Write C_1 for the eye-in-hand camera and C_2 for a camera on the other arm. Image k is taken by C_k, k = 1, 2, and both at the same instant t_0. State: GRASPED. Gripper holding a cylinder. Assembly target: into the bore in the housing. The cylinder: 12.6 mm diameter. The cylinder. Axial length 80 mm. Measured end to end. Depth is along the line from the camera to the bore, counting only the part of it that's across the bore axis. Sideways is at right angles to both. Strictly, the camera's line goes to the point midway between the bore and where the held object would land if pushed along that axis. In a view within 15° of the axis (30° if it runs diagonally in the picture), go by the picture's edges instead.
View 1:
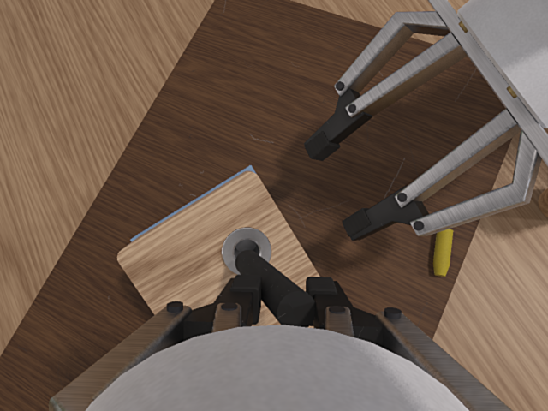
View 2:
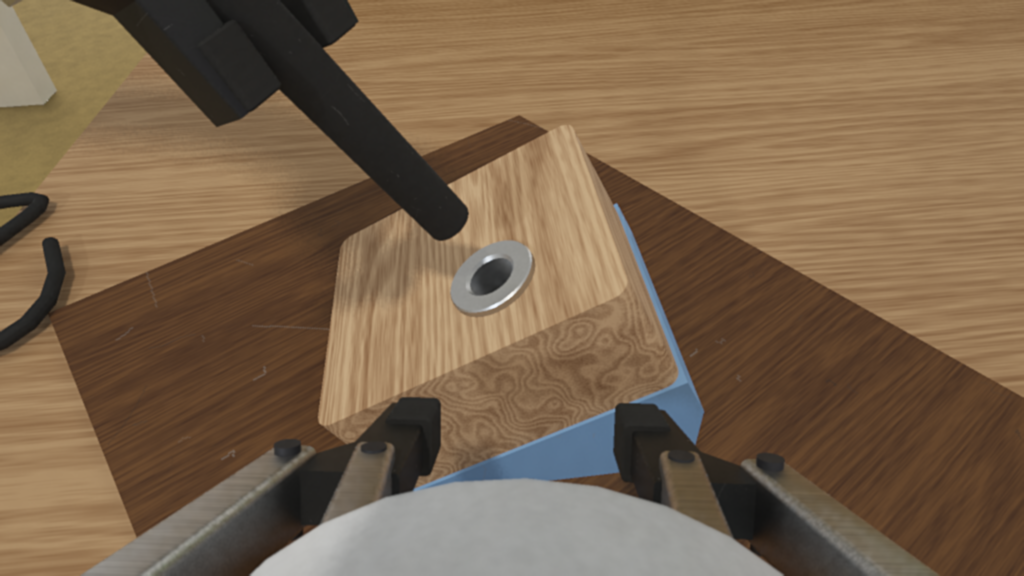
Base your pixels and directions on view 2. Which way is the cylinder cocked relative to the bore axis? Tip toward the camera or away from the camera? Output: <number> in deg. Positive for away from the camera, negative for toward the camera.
+8

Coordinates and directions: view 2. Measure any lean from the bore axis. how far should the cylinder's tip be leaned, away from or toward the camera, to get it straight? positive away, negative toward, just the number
-8°

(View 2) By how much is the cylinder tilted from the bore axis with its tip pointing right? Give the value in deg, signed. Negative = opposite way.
+5

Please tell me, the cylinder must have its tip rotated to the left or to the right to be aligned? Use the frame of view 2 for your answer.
To the left.

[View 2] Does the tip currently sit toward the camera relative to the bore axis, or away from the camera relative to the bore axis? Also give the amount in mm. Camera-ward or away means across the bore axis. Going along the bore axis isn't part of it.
0 mm

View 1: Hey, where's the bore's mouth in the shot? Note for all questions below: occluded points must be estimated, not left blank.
x=246, y=252

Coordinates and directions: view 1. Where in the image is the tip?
x=247, y=262

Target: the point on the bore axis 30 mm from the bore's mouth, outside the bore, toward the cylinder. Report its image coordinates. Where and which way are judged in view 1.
x=248, y=265

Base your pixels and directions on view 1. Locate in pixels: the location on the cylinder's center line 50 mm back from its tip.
x=272, y=287

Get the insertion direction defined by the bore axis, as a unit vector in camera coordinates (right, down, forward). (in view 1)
[-0.09, -0.10, 0.99]

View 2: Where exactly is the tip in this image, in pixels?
x=449, y=221

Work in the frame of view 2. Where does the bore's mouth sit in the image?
x=489, y=274

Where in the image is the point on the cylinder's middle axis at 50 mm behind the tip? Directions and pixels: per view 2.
x=322, y=90

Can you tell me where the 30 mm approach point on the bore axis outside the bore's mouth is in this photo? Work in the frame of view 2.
x=434, y=202

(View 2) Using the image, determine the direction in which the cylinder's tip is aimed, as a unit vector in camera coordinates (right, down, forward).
[0.48, 0.49, 0.73]

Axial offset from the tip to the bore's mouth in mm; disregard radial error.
22 mm

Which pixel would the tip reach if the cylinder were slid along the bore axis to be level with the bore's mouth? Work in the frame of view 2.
x=489, y=273

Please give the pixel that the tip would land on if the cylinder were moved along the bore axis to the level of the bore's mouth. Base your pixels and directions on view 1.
x=246, y=252

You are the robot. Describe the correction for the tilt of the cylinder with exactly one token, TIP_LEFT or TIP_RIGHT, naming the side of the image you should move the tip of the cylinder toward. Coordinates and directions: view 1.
TIP_RIGHT

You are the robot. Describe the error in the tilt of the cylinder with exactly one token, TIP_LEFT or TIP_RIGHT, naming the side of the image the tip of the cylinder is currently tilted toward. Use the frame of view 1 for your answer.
TIP_LEFT

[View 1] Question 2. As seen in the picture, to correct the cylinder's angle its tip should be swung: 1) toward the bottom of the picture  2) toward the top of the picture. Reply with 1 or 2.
2
